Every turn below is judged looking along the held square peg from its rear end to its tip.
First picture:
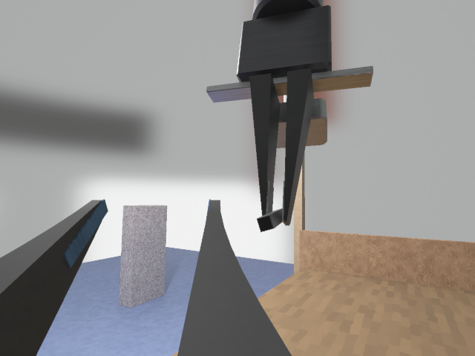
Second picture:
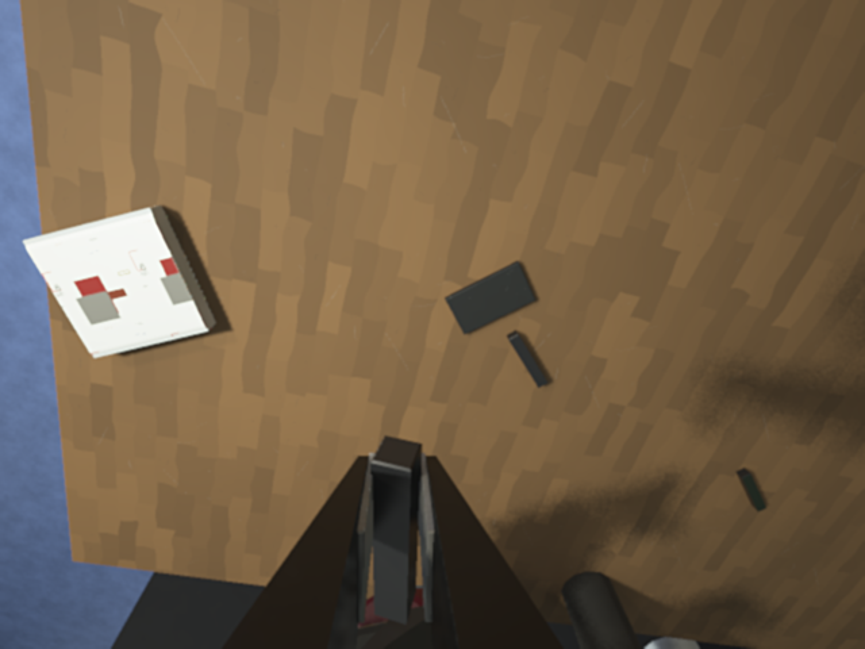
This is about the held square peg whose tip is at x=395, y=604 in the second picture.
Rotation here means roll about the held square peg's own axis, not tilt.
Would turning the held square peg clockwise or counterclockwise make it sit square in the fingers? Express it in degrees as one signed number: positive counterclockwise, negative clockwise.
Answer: 18
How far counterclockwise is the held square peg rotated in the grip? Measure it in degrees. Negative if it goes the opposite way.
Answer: -18
